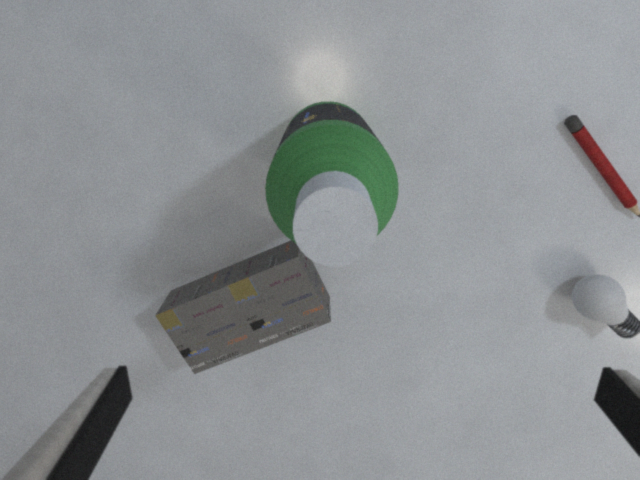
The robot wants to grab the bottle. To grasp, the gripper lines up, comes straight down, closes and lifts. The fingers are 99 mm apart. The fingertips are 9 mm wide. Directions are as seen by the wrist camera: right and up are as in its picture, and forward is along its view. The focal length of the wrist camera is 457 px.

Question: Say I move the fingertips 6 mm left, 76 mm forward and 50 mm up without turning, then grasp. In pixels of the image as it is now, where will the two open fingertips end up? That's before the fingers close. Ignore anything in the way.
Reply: (198, 188) and (459, 189)

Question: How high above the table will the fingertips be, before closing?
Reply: 114 mm

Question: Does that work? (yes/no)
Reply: yes

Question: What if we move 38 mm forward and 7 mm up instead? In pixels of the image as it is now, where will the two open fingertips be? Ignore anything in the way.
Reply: (183, 317) and (519, 318)

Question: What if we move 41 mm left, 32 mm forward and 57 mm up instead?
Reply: (30, 144) and (383, 146)
